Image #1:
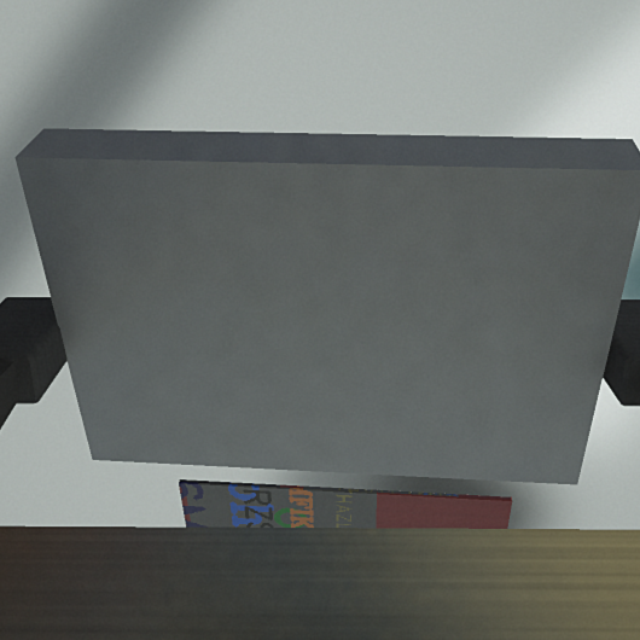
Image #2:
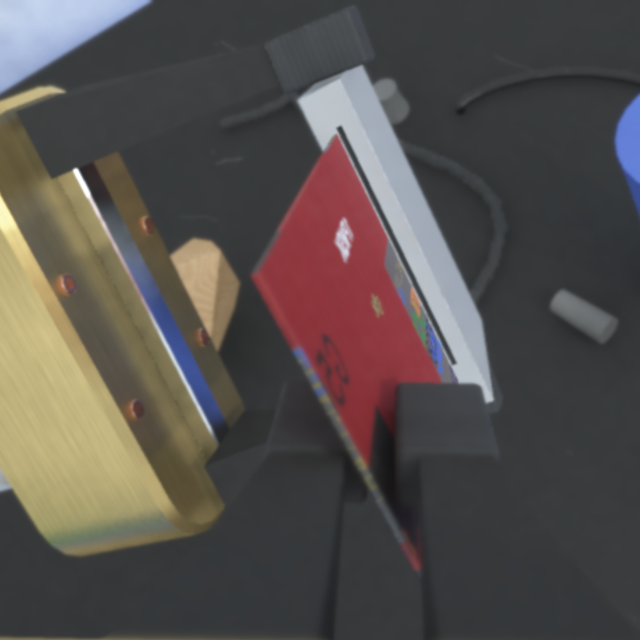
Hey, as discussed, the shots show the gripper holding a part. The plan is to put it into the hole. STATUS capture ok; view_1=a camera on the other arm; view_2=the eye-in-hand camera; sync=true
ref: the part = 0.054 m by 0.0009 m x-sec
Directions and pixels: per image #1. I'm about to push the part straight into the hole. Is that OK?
Yes. It's lined up and straight, so push it straight in.

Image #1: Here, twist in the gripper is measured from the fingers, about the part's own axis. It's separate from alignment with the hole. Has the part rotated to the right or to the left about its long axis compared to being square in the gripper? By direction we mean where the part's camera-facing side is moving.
left

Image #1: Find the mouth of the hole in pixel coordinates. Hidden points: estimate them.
[342, 450]

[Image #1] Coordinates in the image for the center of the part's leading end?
[342, 489]

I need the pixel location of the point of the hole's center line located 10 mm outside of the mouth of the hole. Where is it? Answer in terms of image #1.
[342, 495]

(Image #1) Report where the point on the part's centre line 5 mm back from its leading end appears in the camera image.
[342, 510]

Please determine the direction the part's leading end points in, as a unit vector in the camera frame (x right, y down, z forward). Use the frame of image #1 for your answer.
[-0.02, -0.82, -0.57]

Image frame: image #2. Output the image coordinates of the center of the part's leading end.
[398, 263]

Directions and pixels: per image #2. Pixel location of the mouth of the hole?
[399, 251]

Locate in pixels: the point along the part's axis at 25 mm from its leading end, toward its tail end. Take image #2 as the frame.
[394, 306]

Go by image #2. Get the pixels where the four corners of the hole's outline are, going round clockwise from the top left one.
[338, 133], [344, 130], [455, 359], [450, 361]

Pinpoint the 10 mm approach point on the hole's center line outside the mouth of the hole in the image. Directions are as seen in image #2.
[397, 265]

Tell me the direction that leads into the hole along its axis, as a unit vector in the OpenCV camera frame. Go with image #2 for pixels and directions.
[0.06, -0.40, 0.92]

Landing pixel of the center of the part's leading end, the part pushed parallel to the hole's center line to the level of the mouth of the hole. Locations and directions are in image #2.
[399, 251]

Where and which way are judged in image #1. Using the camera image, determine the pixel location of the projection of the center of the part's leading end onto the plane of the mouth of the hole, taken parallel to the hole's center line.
[342, 450]
